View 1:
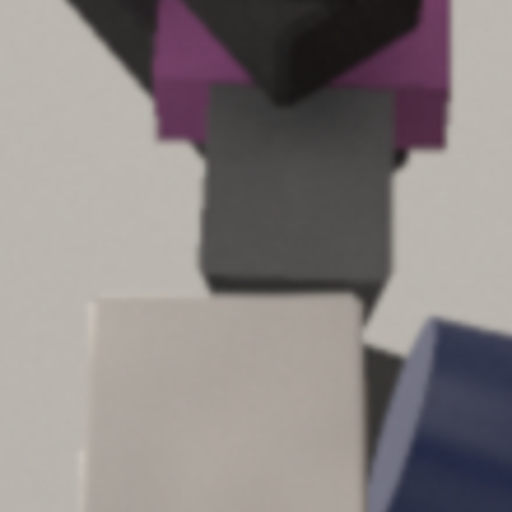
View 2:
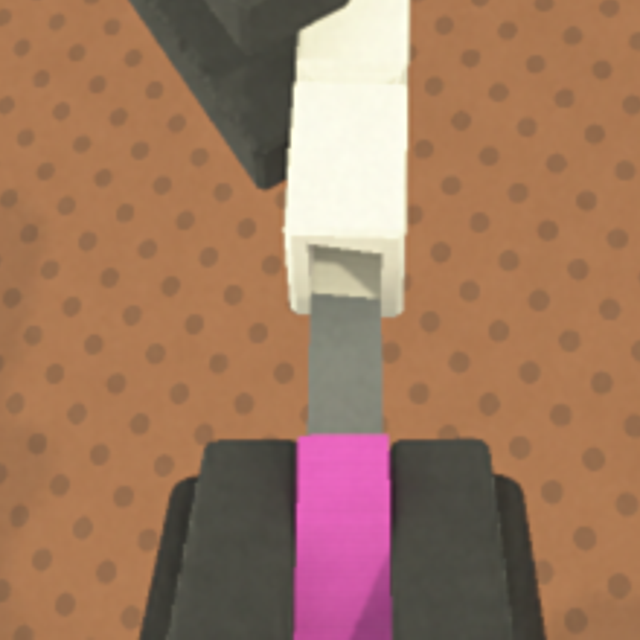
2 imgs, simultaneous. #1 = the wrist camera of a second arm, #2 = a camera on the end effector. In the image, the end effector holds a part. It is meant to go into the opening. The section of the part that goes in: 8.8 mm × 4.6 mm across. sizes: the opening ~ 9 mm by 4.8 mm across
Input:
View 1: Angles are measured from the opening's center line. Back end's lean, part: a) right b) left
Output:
a
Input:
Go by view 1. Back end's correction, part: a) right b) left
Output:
b
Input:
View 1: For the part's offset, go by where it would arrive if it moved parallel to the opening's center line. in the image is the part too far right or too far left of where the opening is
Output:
too far right
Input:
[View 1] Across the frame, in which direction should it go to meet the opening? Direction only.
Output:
left
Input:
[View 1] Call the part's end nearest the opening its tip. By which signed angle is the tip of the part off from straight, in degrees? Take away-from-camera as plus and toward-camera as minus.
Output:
-2°
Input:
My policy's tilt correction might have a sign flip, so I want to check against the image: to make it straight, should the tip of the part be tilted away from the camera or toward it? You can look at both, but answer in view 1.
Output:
The tip should be tilted away from the camera.
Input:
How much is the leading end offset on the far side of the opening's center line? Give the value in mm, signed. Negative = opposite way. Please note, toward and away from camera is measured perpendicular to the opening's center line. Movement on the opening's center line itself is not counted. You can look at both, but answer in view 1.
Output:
0.1
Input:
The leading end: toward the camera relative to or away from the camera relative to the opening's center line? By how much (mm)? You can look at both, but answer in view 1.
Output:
away, 0.1 mm
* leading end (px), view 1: [294, 303]
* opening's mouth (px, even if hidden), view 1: [228, 332]
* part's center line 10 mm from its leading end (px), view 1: [301, 120]
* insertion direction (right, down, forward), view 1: [0.00, 0.74, -0.67]
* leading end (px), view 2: [347, 319]
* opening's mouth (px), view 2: [345, 277]
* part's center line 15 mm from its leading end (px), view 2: [346, 553]
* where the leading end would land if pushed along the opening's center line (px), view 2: [348, 298]
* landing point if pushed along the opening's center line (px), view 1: [294, 333]
